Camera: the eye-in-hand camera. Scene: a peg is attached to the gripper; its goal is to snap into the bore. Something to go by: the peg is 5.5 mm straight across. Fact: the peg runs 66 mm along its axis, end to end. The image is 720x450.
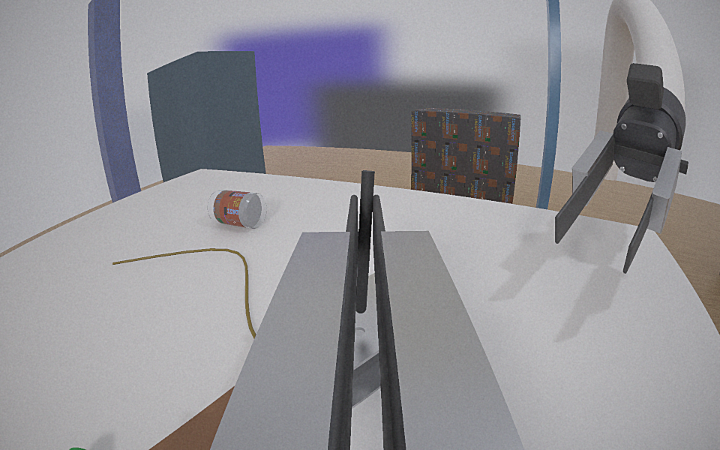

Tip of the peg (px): [360, 312]
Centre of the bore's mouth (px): [358, 331]
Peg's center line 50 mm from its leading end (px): [366, 208]
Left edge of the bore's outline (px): [352, 331]
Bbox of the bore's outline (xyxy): [352, 327, 365, 335]
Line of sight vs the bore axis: 47 degrees
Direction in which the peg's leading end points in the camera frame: [-0.05, 0.97, 0.26]
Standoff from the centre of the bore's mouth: 10 mm
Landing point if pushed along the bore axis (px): [361, 328]
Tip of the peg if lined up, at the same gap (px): [357, 315]
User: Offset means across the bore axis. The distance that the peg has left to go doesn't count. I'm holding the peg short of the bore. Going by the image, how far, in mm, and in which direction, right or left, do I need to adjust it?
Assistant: 1 mm, left
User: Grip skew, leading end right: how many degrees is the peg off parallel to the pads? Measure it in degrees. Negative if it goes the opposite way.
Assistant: -4
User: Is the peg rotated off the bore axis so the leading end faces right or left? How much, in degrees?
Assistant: Left, 5 degrees
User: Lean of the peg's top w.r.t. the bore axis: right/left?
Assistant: Right
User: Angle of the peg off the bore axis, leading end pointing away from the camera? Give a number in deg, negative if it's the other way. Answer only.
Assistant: -9
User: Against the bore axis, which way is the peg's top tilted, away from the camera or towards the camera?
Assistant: Away
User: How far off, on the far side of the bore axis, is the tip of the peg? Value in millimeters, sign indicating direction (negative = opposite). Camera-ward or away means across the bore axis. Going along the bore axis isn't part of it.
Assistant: +2
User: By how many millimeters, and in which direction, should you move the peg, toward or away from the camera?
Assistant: 2 mm toward the camera
